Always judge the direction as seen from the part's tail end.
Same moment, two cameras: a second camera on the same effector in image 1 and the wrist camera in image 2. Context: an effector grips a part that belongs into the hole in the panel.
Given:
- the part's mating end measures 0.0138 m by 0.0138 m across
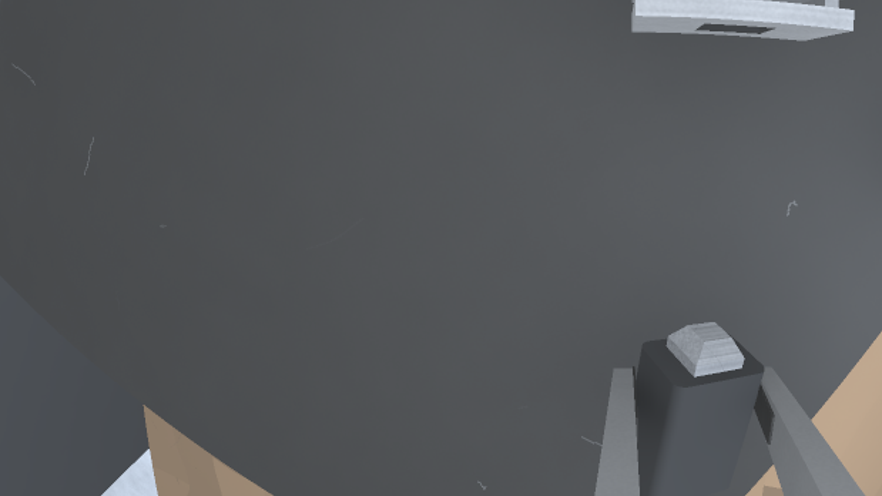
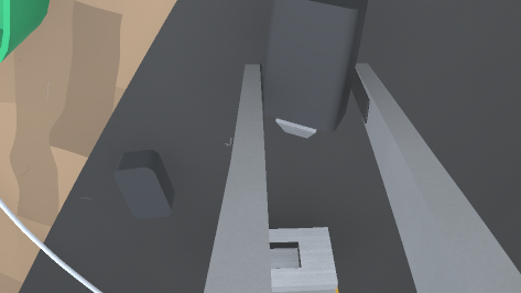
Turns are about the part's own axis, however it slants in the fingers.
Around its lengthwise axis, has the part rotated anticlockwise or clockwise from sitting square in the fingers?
Clockwise
